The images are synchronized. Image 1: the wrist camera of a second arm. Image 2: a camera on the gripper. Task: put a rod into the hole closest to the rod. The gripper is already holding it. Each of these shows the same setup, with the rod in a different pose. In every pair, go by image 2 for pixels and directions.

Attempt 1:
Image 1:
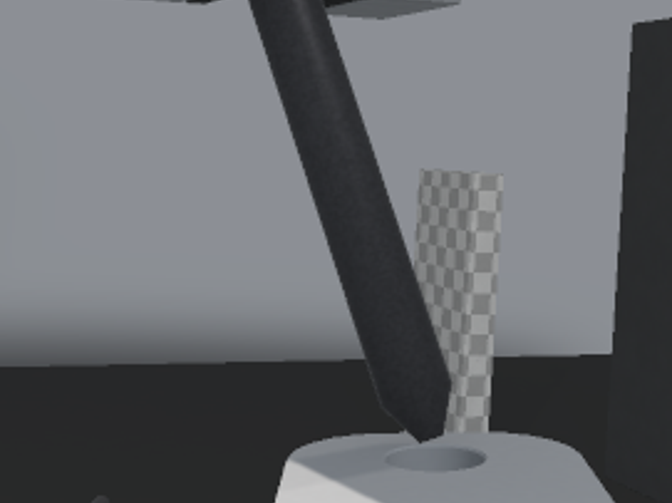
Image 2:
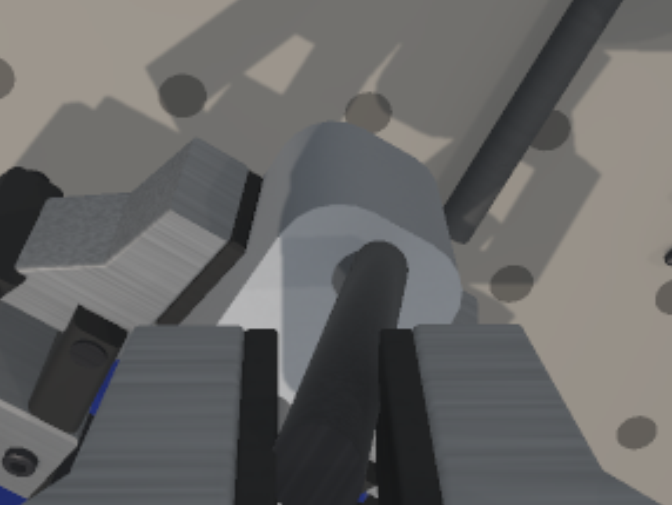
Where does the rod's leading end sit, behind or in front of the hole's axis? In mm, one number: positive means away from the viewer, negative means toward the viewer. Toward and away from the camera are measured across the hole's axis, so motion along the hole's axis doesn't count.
-3

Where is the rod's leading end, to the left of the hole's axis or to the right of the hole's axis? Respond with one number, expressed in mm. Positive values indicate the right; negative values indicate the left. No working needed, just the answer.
2

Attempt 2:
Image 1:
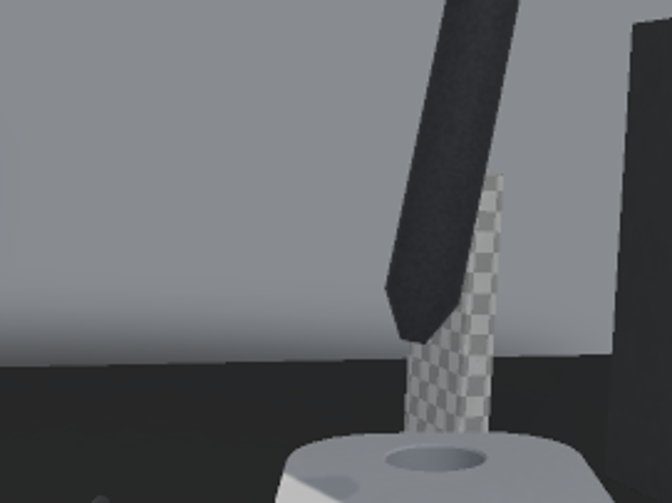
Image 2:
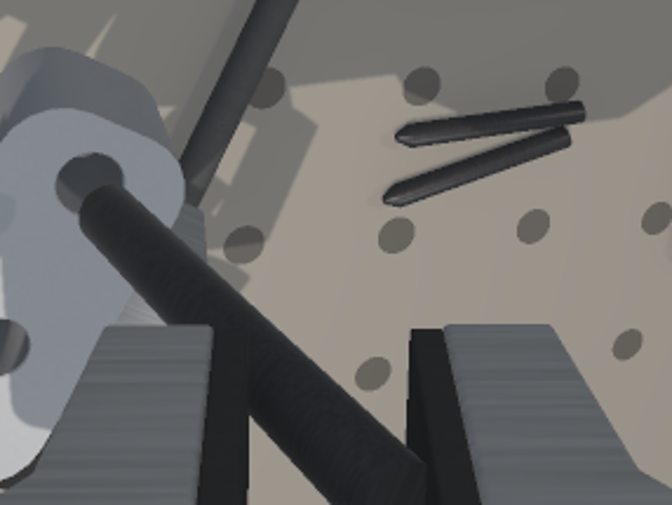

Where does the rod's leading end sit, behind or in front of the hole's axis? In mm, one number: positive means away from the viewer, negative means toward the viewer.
-2

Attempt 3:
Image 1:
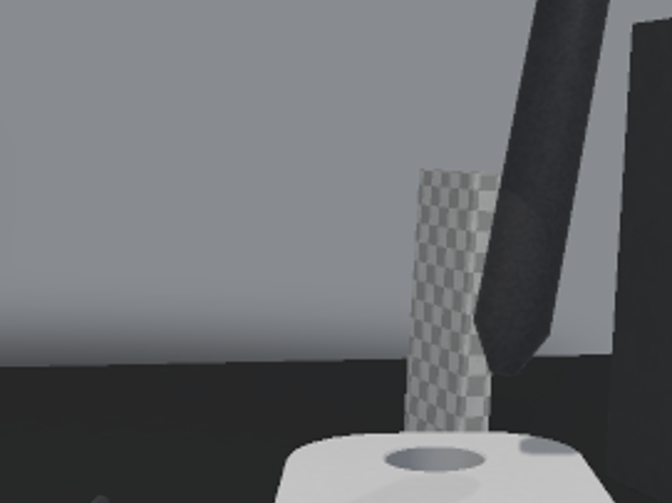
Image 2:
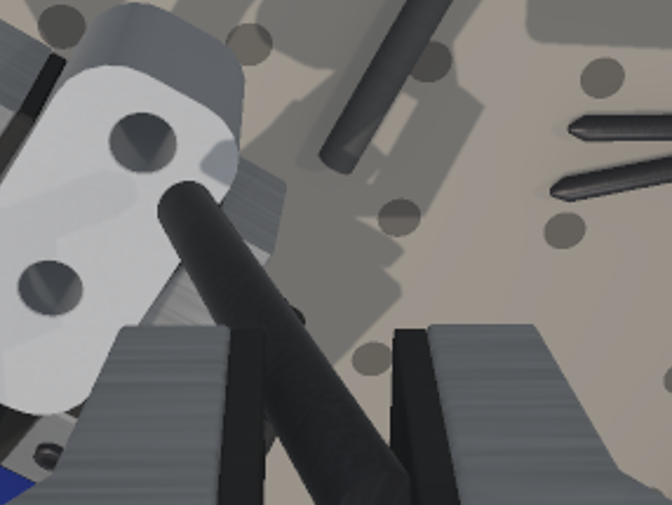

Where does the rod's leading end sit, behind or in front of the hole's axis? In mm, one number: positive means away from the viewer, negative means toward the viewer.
2

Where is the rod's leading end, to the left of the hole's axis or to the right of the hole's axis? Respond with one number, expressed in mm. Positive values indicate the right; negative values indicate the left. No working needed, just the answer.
5
